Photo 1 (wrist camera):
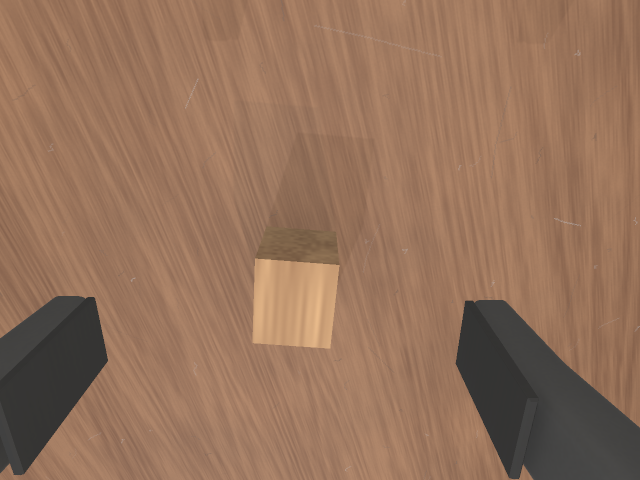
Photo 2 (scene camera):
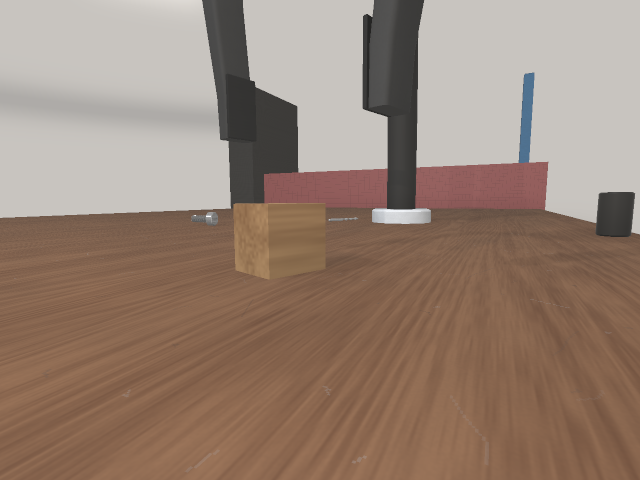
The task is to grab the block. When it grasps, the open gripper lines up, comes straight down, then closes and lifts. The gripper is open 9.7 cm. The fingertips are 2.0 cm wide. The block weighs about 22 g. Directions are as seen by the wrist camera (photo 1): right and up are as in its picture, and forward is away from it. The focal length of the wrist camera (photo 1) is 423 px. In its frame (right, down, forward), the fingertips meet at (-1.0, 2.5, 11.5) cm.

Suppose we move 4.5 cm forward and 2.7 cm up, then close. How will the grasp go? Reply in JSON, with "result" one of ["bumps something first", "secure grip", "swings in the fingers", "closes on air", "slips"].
{"result": "secure grip"}

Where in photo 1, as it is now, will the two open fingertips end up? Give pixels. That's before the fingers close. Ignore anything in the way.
(162, 232) and (419, 234)
